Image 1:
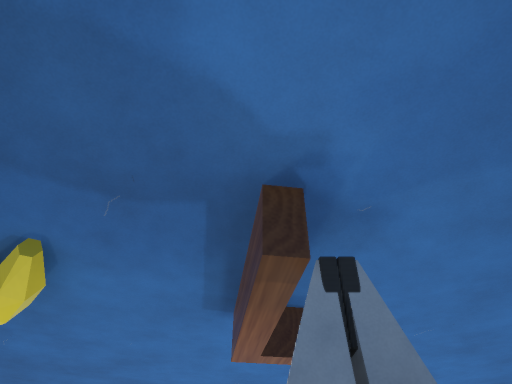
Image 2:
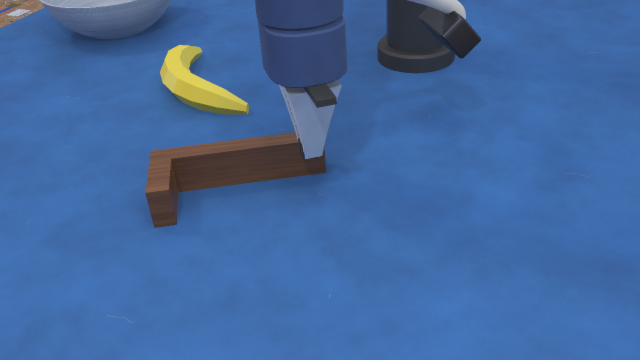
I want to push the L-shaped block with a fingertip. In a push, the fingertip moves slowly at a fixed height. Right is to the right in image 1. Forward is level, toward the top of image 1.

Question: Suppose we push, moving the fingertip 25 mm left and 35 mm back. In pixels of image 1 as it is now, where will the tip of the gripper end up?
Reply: (268, 300)

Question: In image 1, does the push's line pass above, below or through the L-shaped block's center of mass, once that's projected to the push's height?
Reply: Above it

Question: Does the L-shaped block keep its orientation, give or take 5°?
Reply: No.
